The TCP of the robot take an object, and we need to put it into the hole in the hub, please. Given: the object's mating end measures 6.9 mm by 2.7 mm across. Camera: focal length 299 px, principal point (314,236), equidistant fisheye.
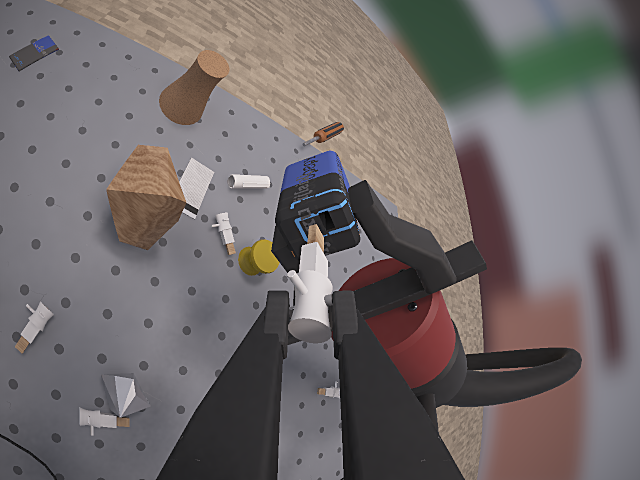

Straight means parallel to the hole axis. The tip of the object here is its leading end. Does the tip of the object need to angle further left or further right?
Further left
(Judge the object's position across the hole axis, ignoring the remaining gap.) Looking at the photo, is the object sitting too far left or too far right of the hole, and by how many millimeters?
Too far left, 4 mm
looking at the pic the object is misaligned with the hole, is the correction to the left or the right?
to the right
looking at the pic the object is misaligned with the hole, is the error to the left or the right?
to the left
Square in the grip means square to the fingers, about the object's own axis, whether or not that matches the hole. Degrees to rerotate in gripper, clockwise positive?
+23°
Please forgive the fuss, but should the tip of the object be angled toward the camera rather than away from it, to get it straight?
No
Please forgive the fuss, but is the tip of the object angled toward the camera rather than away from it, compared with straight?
Yes
